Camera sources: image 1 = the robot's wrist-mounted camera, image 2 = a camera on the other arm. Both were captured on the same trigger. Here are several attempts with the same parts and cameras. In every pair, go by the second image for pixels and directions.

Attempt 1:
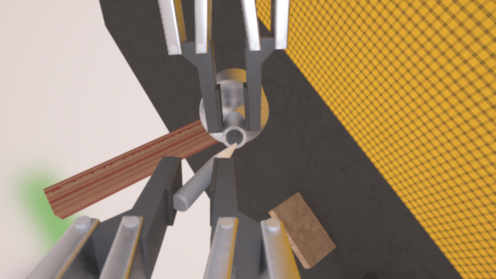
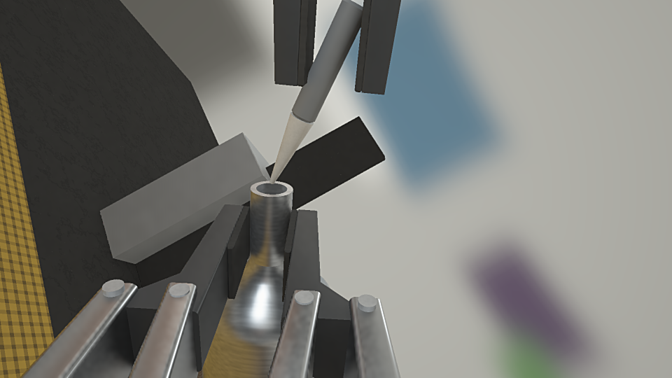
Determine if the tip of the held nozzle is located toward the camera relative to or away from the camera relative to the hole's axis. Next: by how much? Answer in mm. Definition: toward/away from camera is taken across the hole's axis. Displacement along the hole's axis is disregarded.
away, 4 mm
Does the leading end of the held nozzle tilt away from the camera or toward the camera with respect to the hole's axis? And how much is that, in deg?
away, 4.3 deg
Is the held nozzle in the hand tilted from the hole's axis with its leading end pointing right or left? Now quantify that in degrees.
left, 21.3 deg
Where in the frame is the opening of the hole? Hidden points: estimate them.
[271, 188]

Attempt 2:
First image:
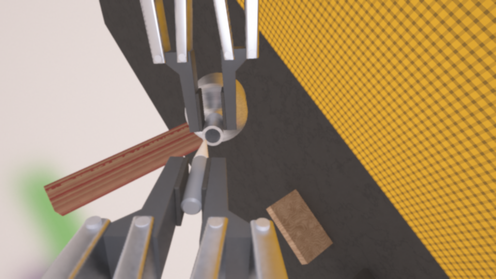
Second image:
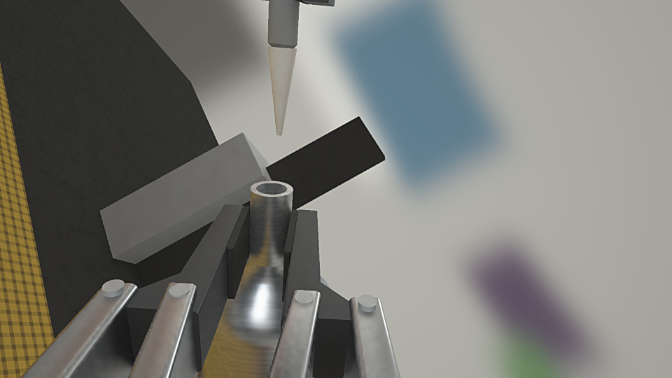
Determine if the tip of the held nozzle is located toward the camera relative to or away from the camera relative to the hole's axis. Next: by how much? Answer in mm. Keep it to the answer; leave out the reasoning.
toward, 6 mm
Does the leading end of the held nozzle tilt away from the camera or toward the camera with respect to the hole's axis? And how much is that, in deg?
toward, 0.7 deg
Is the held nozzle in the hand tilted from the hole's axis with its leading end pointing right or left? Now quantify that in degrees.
left, 0.1 deg
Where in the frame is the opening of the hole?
[271, 188]

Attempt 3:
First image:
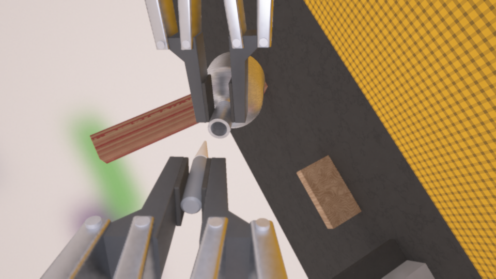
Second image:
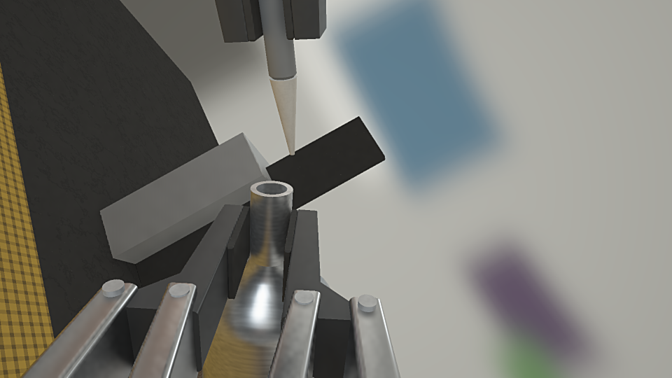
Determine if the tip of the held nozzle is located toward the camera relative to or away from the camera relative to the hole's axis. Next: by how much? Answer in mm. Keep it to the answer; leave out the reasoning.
away, 1 mm
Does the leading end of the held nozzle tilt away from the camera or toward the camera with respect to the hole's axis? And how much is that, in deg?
away, 7.4 deg
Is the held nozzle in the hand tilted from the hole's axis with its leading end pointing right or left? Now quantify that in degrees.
right, 8.8 deg
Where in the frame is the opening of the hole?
[271, 188]

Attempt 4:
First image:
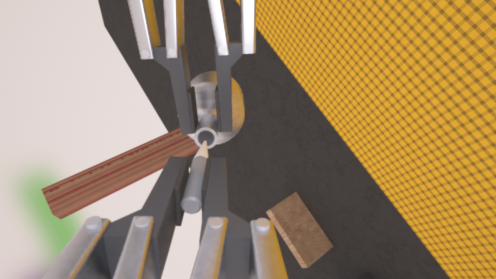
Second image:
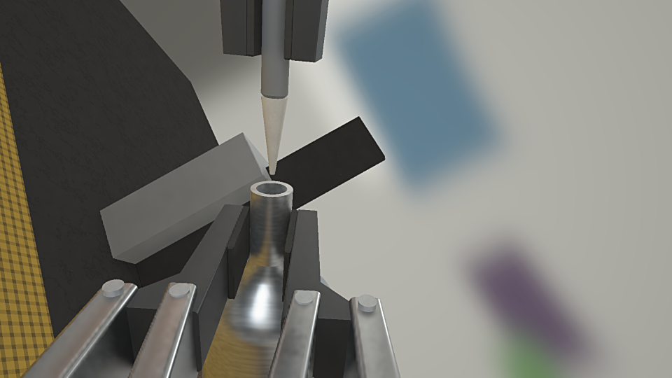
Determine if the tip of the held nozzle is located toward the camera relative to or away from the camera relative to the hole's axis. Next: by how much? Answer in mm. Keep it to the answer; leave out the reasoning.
0 mm
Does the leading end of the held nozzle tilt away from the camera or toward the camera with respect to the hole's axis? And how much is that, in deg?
0.0 deg
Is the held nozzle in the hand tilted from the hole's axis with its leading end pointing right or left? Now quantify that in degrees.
0.0 deg
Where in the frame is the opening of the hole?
[271, 188]
